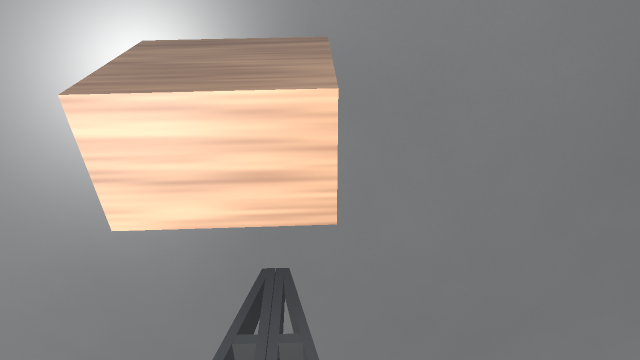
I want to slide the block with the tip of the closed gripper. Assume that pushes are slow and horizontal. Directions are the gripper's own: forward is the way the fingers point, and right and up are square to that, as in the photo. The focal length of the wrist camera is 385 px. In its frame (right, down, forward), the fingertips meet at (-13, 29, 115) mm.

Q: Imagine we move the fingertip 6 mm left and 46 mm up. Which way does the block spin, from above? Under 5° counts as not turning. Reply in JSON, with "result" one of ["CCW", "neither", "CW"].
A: {"result": "neither"}

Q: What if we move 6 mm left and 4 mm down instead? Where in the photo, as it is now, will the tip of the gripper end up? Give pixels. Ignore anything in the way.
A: (259, 287)
